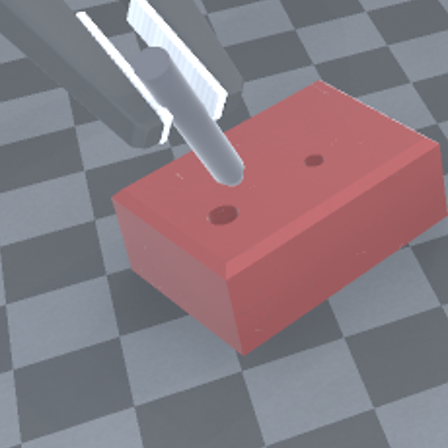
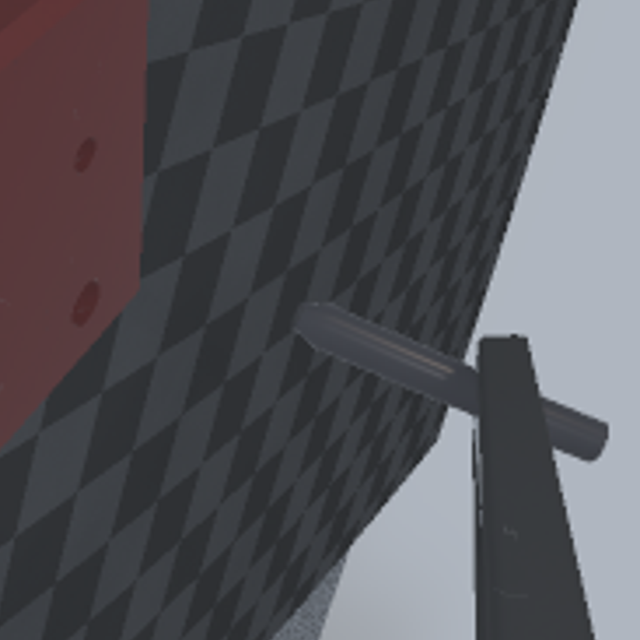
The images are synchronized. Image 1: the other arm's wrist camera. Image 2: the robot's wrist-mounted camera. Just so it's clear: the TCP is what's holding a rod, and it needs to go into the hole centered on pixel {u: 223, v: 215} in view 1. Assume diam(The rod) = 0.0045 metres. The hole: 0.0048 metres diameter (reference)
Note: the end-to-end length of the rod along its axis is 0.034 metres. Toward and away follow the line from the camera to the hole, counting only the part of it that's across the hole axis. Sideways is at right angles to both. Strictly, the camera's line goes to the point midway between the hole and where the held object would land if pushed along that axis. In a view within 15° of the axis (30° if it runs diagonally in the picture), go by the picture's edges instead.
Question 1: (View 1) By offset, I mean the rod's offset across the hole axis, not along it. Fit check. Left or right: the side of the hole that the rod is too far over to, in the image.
Right
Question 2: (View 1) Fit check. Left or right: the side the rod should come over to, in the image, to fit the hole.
Left
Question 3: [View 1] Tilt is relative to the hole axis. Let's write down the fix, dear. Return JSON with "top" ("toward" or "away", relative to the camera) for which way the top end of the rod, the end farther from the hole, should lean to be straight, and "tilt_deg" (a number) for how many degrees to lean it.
{"top": "away", "tilt_deg": 27}
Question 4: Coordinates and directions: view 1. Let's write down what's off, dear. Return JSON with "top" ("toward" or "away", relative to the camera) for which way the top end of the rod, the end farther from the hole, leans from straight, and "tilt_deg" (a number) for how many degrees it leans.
{"top": "toward", "tilt_deg": 27}
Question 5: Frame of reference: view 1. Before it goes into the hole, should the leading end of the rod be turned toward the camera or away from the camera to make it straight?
toward
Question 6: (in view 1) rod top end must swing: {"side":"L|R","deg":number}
{"side":"R","deg":11}
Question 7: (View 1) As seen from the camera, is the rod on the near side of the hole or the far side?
near
